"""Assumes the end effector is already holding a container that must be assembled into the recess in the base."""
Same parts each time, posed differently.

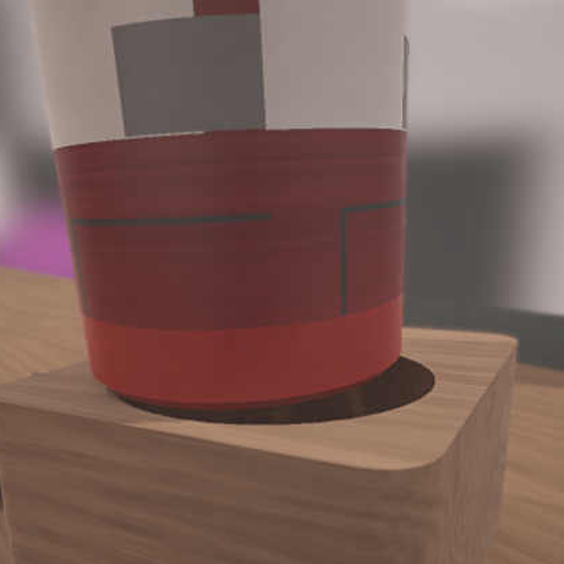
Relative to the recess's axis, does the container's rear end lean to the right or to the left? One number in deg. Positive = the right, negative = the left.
-2.1
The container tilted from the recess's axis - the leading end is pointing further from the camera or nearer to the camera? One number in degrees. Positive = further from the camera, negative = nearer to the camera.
4.1
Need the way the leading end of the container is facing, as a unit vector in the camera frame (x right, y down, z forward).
[0.05, 0.94, 0.35]

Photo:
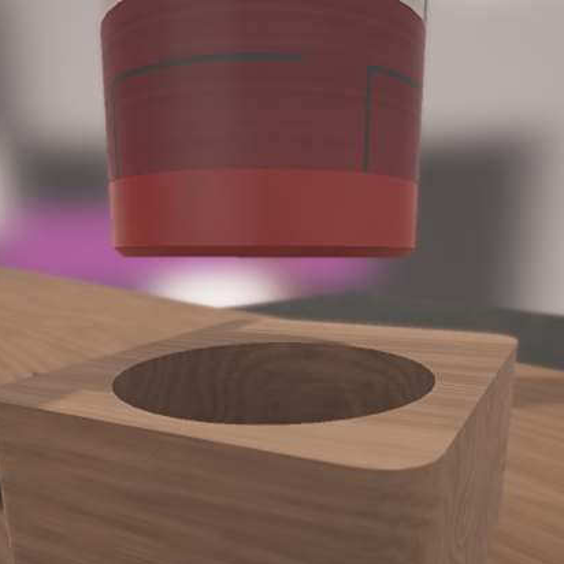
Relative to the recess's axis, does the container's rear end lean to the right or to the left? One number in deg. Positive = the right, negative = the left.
1.1
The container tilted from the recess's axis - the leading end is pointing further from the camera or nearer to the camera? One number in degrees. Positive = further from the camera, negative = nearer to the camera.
-3.2
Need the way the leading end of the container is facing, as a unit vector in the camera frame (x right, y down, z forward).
[0.00, 0.97, 0.22]

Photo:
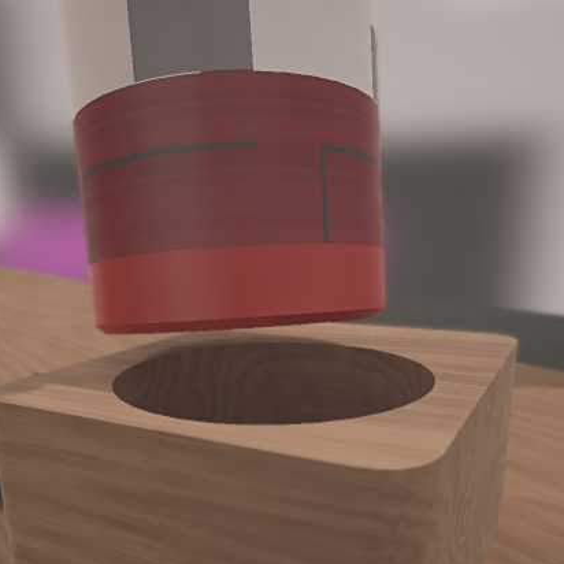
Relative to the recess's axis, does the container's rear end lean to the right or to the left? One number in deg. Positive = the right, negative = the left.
-2.3
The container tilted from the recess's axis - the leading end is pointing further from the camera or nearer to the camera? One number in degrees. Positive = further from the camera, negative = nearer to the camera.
-7.8
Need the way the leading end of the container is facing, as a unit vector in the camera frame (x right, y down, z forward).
[0.06, 0.99, 0.15]

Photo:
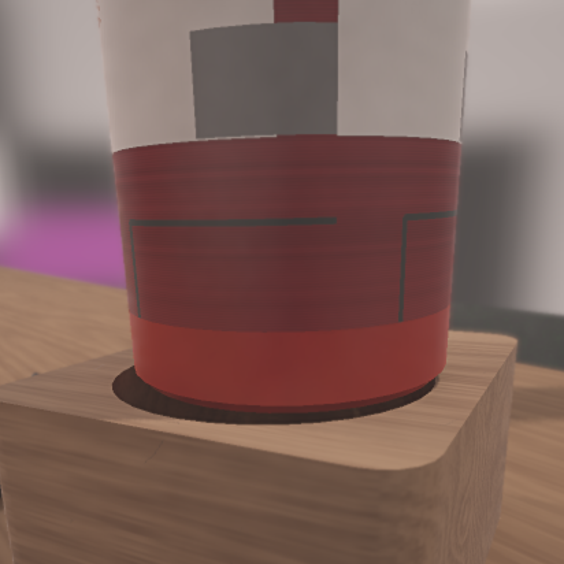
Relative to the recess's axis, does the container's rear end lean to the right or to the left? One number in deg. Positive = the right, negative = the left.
-0.4
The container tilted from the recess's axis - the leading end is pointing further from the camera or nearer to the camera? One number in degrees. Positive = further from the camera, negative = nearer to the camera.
2.3
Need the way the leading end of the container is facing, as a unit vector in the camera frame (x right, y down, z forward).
[0.02, 0.95, 0.32]

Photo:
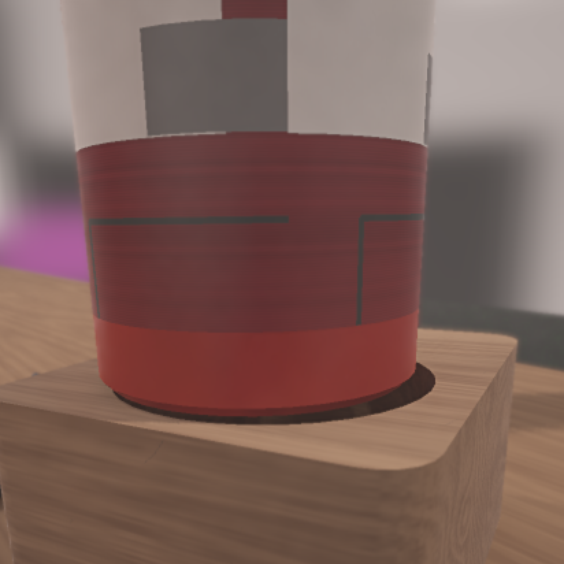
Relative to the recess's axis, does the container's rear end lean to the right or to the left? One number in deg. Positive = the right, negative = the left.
0.2
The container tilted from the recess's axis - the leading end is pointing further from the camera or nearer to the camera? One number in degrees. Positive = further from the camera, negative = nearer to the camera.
0.4
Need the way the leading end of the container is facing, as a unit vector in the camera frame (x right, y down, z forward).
[0.01, 0.96, 0.29]

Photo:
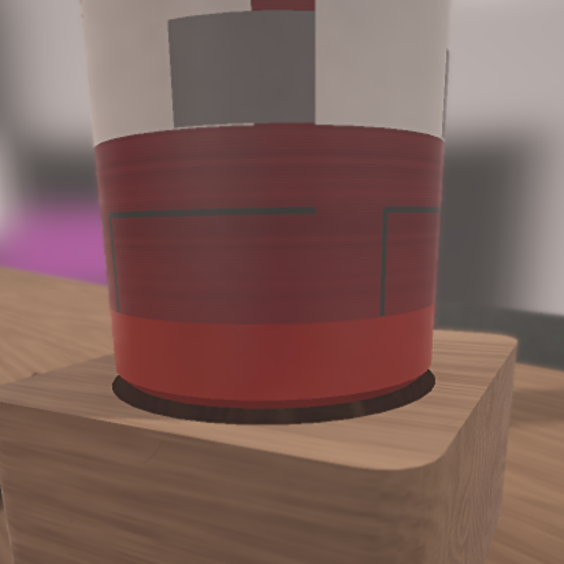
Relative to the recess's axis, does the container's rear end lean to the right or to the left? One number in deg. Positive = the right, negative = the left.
0.0
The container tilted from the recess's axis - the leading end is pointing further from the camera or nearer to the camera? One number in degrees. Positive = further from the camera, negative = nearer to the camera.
0.0
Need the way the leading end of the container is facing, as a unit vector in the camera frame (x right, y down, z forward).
[0.02, 0.96, 0.28]
